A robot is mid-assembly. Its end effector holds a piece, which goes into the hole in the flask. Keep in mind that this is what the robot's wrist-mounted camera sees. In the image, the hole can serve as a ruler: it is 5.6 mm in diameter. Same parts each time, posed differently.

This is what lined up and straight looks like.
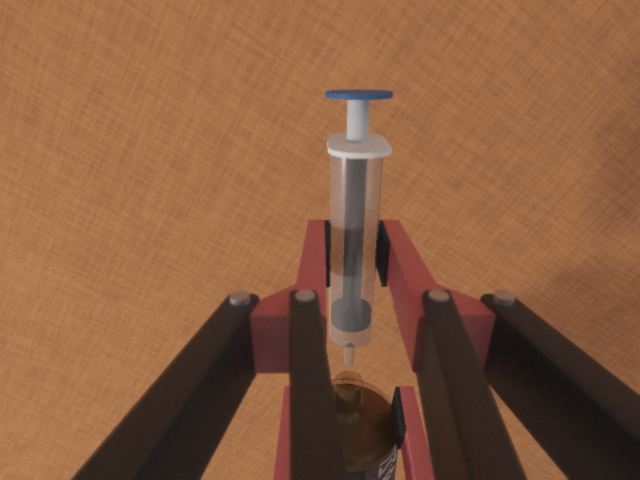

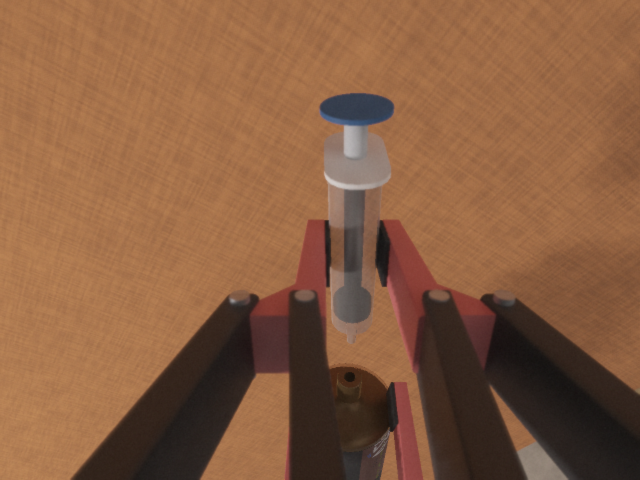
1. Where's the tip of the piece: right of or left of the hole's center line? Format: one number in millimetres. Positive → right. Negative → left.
-0.4
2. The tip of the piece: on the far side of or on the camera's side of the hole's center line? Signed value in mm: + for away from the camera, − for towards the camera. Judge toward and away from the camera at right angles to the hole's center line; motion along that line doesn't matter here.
1.5
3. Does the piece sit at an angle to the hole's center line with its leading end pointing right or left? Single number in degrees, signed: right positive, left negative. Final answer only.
1.7
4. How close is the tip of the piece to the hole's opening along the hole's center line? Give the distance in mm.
25.6 mm

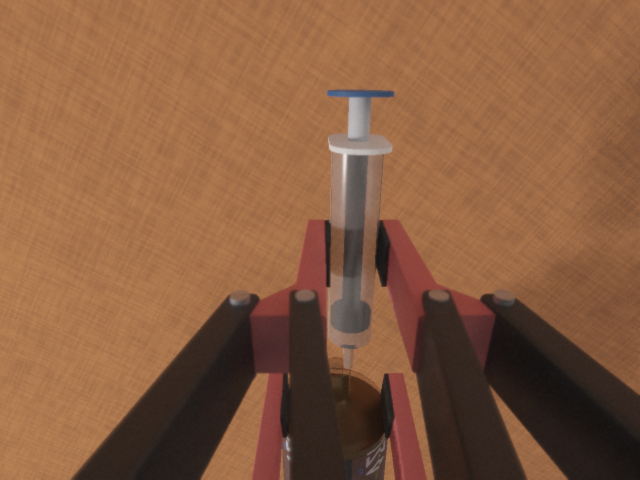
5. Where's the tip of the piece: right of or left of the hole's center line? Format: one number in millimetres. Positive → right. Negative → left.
5.0
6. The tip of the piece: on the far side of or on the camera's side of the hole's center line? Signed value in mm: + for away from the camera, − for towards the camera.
0.7
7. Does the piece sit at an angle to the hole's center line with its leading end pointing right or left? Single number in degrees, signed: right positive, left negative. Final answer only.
-0.4
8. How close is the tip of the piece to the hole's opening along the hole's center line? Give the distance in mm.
0.2 mm

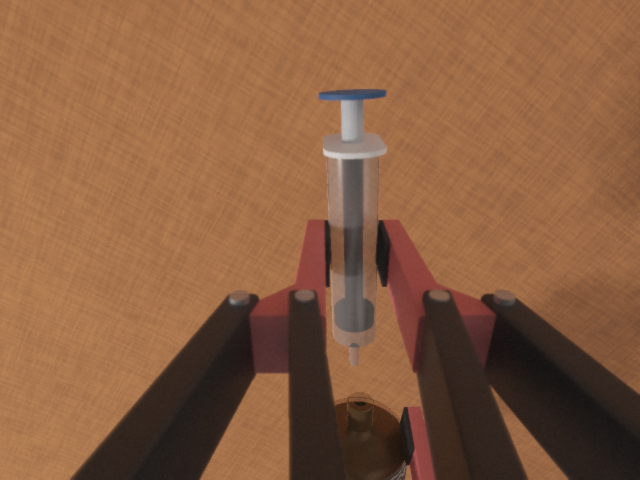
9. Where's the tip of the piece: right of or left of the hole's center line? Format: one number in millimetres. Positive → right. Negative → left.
-3.1
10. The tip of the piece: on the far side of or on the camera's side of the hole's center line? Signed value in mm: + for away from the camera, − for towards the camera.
-6.7
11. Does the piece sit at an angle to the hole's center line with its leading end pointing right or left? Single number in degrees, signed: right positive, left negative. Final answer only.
1.7
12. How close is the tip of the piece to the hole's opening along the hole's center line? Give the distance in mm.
28.5 mm
